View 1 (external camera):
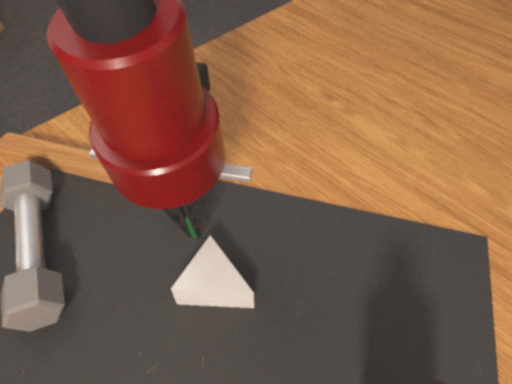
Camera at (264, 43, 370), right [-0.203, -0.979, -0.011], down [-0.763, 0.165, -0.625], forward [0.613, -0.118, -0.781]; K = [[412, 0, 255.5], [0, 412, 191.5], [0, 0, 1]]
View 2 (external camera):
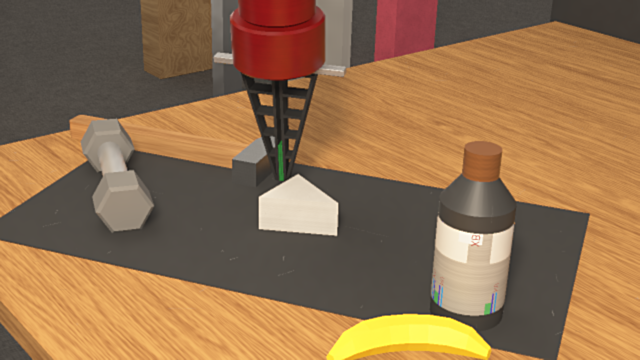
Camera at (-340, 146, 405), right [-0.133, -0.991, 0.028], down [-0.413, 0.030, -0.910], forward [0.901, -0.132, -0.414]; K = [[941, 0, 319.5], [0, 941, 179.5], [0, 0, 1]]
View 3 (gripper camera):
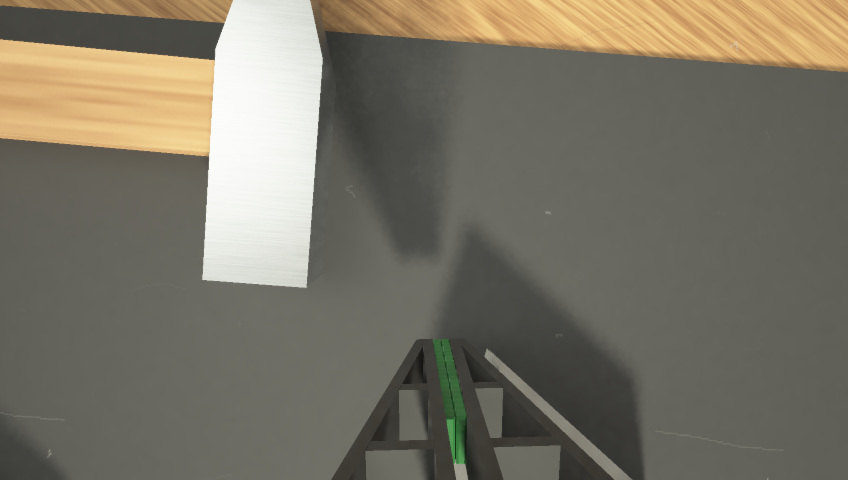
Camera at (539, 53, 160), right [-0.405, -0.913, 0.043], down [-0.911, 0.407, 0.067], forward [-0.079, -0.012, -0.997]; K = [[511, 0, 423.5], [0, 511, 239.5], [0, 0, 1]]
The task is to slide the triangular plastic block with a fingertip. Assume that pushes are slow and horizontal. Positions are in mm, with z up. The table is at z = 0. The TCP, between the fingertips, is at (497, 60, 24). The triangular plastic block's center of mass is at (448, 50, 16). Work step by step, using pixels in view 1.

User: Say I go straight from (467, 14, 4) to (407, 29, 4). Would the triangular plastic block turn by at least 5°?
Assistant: Center of mass: (213, 279)
Path: (248, 261) to (243, 320)
Looking along the push, its line passes 31 mm left of the center of mass.
Pushing on the left turns it clockwise.
Answer: Yes
